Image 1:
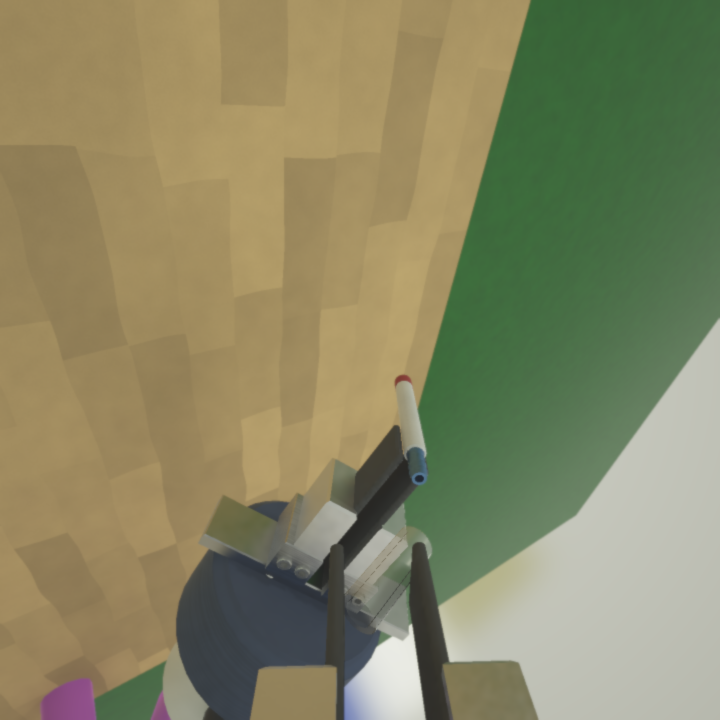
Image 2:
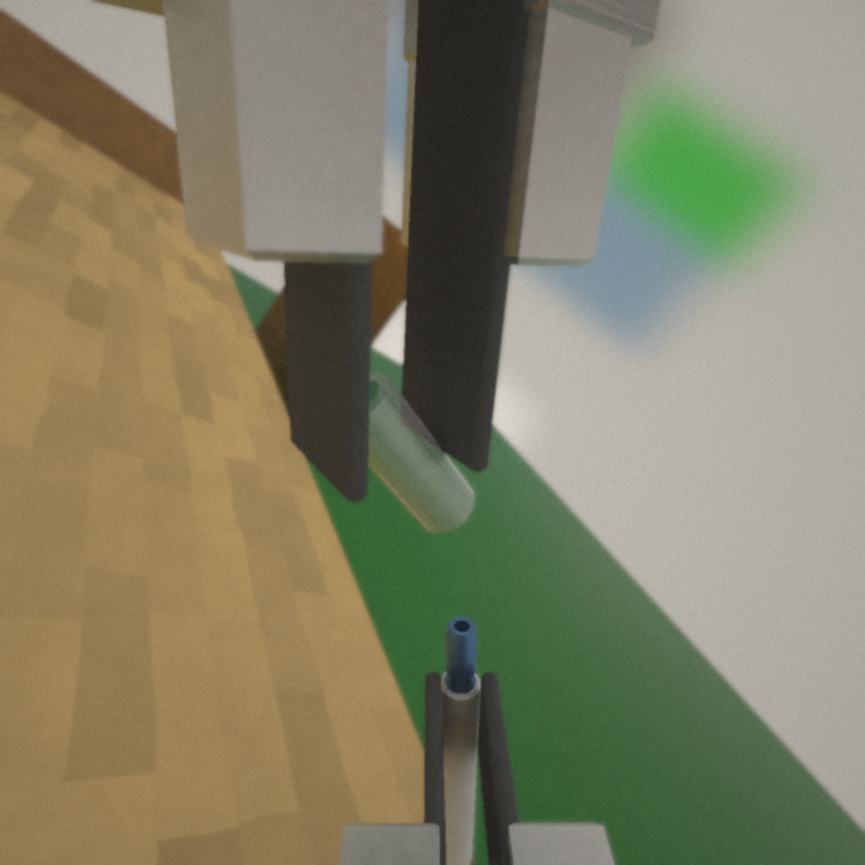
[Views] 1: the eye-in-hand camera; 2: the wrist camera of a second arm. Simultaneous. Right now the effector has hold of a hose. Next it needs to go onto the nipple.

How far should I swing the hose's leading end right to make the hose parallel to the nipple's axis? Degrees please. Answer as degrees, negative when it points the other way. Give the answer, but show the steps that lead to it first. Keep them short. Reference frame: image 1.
Leading end at (415, 542)
20 mm back along its center line: (374, 593)
If it were straight, that would be at (424, 608)
The difference has a component of 47.9 px left
At about 4.27 px/mm, that's 47.9 / 4.27 = 11.2 mm
Its back end leans asin(11.2 / 20) = 34° that way, so its leading end points right
So: -34
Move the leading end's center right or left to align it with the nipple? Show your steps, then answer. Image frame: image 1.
Leading end at (415, 542), nipple at (419, 478)
Gap along the axis ≈ 27.0 mm
Pushed straight on, it lands at (407, 479)
Its miss has a component of 11.7 px left
Scale that way ≈ 3.04 px/mm
Offset = 11.7 / 3.04 = 3.8 mm
So: Right
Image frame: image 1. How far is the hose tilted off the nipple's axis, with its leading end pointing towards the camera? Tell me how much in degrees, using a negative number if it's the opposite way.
-7
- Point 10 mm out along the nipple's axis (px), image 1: (422, 499)
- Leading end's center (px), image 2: (448, 508)
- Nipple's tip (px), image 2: (461, 626)
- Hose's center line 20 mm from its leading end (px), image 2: (384, 430)
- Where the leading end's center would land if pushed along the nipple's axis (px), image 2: (446, 635)
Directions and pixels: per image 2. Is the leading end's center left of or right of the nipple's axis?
Left
